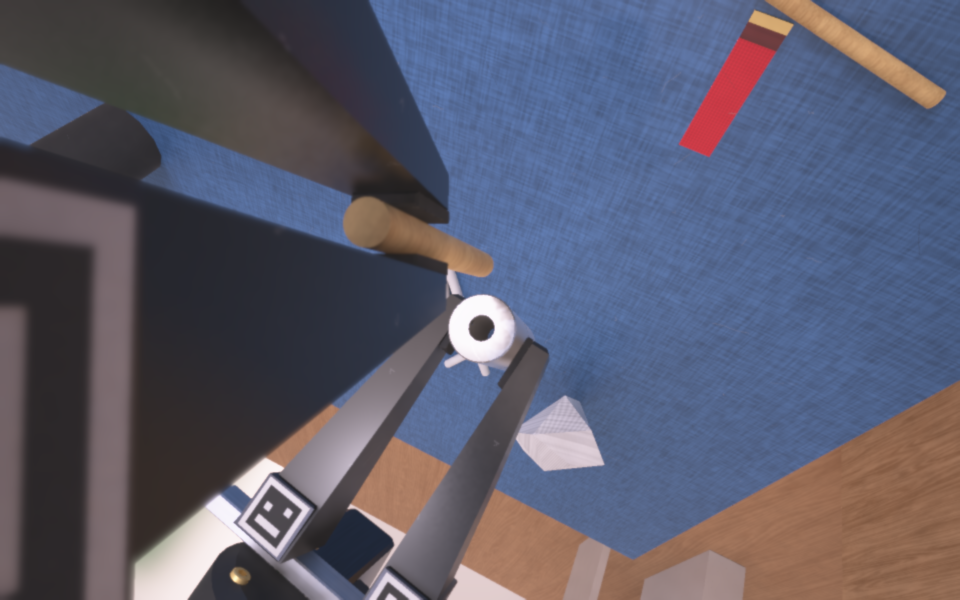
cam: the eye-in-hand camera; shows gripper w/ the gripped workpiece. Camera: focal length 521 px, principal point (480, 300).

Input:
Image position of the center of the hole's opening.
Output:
(481, 328)
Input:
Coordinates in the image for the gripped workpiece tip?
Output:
(481, 264)
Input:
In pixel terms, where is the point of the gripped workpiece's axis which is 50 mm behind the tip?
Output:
(422, 242)
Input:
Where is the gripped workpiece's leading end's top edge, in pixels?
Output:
(480, 252)
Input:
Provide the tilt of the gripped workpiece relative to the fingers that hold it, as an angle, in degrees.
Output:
0°
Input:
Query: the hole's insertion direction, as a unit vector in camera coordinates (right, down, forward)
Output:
[0.20, 0.17, 0.96]
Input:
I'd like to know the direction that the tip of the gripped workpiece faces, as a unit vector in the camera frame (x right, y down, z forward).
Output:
[0.21, 0.01, 0.98]
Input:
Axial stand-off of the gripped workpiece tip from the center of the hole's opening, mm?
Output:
Can't tell exactly when looking along the axis: about 2 to 17 mm. A look from the side would help.
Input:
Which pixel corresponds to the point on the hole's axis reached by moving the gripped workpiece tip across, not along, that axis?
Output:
(477, 325)
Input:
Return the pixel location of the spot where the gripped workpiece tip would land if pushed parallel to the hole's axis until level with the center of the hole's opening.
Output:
(485, 269)
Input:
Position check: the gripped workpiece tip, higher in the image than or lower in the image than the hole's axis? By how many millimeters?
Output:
Higher, 16.6 mm
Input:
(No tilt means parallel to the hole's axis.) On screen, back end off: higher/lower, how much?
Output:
Lower, 9°
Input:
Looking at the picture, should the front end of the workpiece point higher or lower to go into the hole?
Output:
lower
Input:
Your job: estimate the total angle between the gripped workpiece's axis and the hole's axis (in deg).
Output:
9°
